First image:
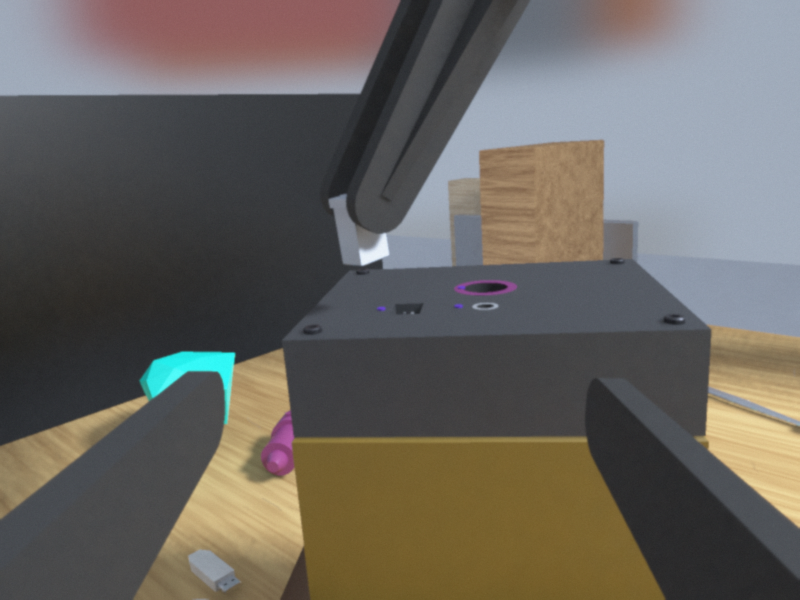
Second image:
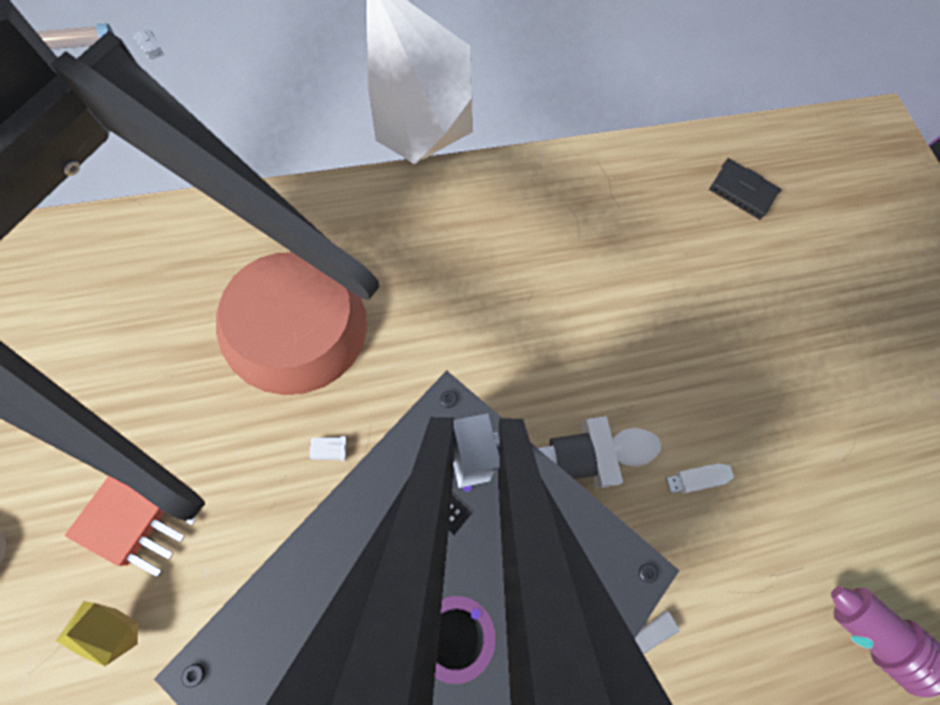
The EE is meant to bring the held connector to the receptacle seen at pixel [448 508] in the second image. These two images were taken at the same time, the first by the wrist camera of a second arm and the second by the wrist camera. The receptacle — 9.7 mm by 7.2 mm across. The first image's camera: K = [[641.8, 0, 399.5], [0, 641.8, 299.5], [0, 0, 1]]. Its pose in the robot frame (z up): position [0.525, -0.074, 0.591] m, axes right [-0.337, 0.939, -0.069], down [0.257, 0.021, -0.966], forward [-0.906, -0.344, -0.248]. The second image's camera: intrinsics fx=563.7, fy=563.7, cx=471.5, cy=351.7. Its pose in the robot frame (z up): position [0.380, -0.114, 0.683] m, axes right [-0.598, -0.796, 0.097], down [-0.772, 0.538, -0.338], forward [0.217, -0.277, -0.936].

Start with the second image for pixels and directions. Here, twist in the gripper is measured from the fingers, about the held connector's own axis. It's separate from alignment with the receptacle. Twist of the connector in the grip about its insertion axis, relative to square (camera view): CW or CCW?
CCW
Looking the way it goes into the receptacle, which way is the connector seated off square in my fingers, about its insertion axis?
Counterclockwise
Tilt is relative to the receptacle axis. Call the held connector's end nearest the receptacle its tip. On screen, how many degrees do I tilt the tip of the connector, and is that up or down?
5°, up
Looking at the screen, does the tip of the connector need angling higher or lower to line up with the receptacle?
Higher
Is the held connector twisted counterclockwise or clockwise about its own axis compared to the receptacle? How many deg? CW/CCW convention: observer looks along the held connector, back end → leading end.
Clockwise, 36°
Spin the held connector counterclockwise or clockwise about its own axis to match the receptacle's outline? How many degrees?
Counterclockwise, 36°
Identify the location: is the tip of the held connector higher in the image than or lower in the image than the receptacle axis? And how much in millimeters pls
Higher, 8.3 mm
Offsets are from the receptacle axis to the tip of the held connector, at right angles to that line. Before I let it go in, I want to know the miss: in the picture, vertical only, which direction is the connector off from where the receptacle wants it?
Up
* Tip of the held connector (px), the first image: x=366, y=260
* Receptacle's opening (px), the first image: x=407, y=308
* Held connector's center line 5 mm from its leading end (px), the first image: x=363, y=239
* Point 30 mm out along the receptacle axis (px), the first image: x=398, y=185
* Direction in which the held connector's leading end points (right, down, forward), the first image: [0.14, 0.94, 0.30]
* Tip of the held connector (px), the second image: x=469, y=463
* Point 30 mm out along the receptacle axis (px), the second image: x=458, y=495
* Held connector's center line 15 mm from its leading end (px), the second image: x=476, y=444
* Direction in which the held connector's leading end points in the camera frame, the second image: [-0.09, 0.42, 0.90]
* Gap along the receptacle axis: 13.0 mm
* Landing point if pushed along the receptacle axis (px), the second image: x=464, y=472
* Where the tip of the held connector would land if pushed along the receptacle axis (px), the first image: x=370, y=312
